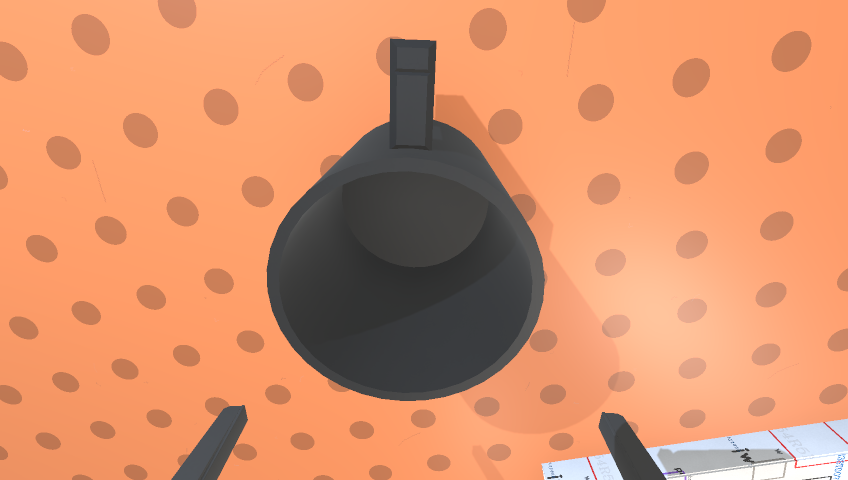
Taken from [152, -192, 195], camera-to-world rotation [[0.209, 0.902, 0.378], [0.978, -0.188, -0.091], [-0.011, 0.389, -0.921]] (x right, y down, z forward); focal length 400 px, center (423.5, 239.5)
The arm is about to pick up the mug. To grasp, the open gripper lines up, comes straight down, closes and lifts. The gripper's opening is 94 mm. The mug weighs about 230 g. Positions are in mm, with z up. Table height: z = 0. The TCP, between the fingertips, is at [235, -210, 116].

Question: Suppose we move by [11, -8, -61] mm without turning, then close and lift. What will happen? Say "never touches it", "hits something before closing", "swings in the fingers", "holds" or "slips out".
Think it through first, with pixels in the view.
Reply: Open fingertips: [300, 320] and [524, 324]
Their height above the table: 54 mm
Way in: clear.
The fingers overlap it by 41 mm from their tips.
They meet a corner or a slope.
That's too steep for friction to hold.
Answer: slips out

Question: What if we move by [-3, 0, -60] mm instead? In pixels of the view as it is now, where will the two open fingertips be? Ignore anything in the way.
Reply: [306, 290] and [540, 294]
